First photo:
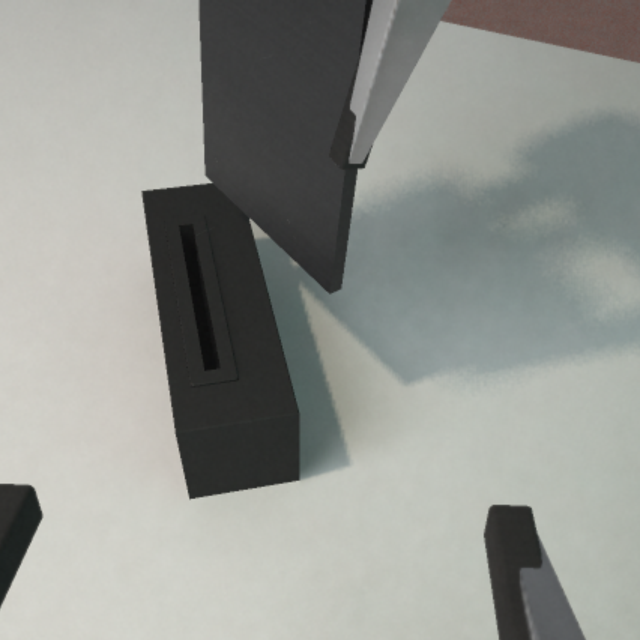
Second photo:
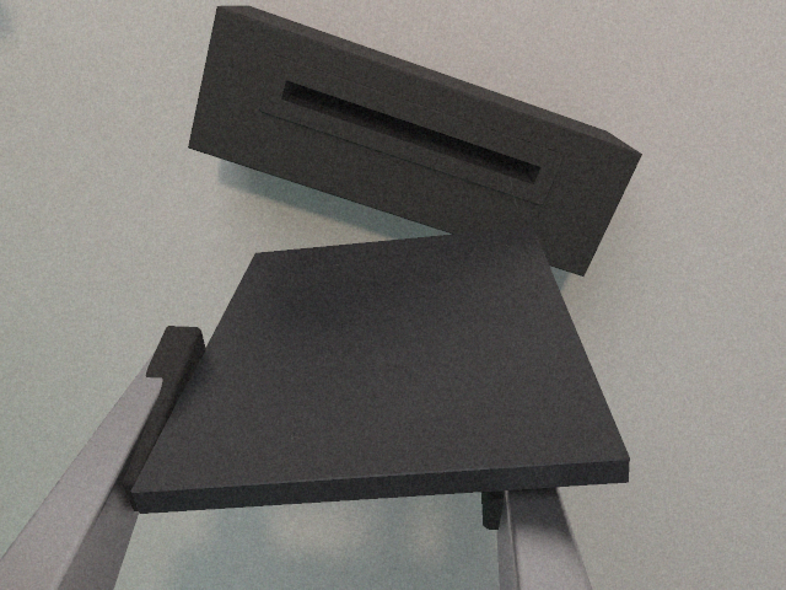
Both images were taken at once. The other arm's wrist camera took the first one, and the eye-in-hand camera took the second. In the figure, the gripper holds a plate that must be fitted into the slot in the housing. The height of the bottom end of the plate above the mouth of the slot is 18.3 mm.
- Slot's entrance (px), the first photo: (198, 291)
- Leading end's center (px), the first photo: (269, 229)
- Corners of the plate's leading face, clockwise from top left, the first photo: (205, 176), (216, 172), (341, 289), (329, 294)
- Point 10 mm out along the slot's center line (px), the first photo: (194, 267)
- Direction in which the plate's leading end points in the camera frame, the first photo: [-0.09, 0.61, 0.79]
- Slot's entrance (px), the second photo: (413, 133)
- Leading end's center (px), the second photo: (392, 247)
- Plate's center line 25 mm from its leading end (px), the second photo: (389, 295)
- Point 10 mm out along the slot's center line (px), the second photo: (413, 141)
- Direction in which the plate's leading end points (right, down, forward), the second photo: [0.03, -0.46, 0.89]
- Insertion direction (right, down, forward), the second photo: [0.03, -0.39, 0.92]
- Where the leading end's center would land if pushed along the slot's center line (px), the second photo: (394, 224)
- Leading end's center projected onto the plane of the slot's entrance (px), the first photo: (271, 275)

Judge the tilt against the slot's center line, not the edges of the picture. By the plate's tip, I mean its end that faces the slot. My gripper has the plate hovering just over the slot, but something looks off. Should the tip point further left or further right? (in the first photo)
Further right.

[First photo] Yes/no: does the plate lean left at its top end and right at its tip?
no

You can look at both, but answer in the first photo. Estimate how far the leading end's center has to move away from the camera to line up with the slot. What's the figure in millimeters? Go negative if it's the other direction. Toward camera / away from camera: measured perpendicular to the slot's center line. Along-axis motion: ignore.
-5.4

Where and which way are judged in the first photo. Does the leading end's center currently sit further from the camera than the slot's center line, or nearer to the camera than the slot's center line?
Further

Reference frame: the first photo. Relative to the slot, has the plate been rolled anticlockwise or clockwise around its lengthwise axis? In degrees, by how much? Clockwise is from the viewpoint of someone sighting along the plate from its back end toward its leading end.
25° anticlockwise

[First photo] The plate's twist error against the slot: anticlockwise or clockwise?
The twist error is anticlockwise.

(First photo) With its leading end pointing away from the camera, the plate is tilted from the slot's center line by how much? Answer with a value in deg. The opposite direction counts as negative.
-1

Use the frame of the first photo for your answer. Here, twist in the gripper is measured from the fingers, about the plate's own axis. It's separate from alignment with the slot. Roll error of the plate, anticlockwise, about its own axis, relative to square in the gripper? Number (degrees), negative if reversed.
8

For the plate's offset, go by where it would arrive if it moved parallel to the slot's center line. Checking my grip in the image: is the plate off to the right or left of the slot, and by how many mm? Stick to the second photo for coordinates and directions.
Left, 4.5 mm

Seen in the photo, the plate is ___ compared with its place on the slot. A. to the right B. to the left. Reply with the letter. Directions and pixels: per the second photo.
B
